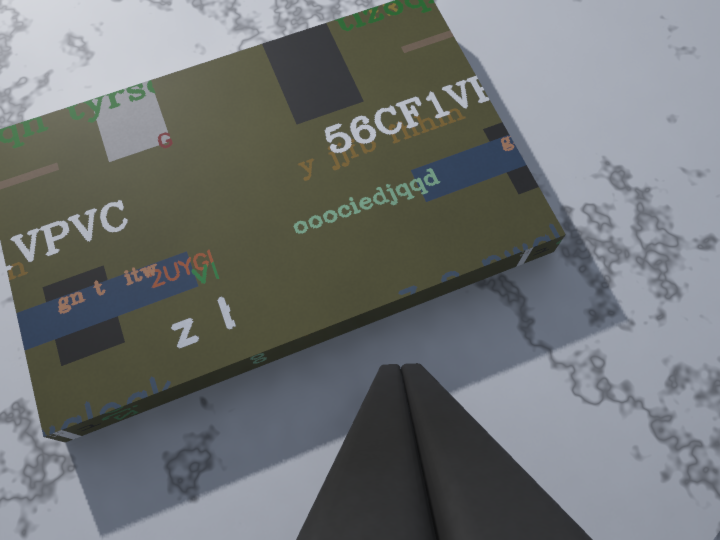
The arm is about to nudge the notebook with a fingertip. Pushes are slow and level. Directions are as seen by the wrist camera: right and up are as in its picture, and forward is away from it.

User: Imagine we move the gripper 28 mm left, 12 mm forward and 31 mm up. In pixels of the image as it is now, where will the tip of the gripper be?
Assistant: (301, 259)

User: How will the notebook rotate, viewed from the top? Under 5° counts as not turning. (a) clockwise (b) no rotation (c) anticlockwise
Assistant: b

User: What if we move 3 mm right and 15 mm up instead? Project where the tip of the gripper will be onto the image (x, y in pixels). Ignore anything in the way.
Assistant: (412, 316)
